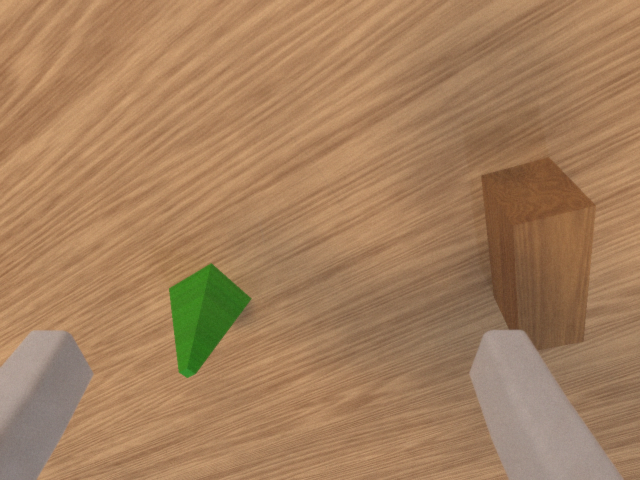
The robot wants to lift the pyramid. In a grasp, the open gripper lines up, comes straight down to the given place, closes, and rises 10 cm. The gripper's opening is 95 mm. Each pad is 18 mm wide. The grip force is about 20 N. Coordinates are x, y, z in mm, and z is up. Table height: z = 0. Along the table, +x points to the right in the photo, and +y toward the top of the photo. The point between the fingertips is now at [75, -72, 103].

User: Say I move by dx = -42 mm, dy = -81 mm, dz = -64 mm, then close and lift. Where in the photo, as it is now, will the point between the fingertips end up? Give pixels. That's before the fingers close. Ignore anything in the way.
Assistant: [213, 349]

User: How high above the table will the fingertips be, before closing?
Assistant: 39 mm

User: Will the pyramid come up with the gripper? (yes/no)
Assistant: yes
